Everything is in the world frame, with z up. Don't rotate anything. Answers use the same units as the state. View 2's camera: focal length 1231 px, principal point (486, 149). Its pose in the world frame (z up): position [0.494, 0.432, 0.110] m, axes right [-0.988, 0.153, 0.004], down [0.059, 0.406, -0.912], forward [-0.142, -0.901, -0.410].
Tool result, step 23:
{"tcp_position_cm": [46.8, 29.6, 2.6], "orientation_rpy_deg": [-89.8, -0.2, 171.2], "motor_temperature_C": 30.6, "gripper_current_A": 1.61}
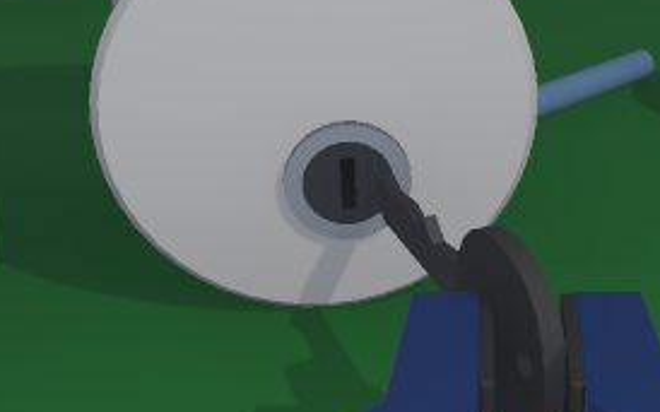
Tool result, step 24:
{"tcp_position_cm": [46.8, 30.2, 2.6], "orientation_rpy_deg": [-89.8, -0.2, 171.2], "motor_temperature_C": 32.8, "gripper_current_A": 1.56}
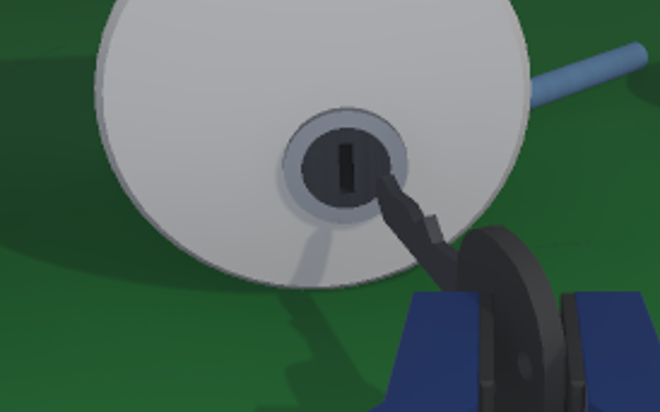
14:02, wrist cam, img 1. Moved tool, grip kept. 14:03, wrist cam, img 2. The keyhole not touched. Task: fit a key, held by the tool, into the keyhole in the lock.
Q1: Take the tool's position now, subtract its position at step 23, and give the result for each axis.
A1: [0.0, 0.6, 0.0]
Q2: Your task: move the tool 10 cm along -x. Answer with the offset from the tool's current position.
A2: [-10.0, 0.0, 0.0]
